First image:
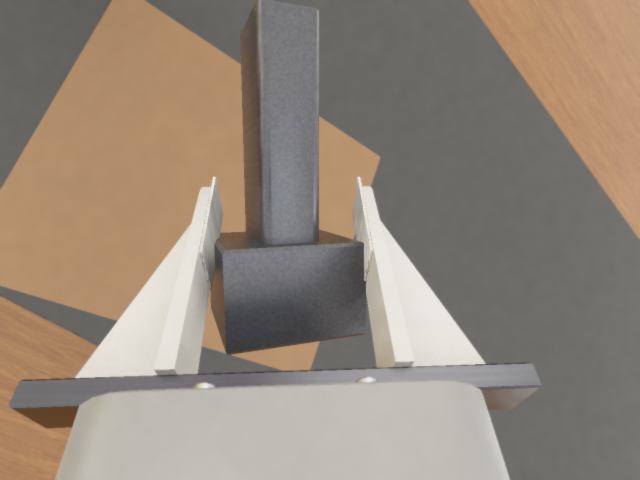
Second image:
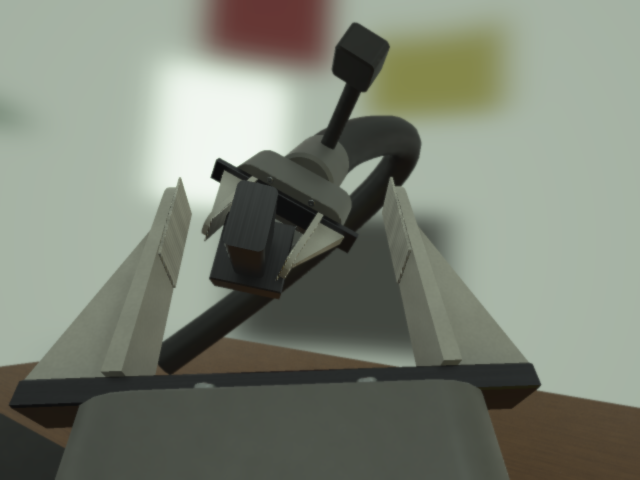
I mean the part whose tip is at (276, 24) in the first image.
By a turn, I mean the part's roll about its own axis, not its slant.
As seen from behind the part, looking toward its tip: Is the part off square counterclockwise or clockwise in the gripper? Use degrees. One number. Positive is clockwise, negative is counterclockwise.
+17

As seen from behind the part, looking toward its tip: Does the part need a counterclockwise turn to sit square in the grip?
yes

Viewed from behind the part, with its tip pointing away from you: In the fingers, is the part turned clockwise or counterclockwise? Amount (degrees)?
17° clockwise

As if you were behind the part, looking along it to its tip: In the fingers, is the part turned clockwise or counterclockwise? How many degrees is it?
17° clockwise
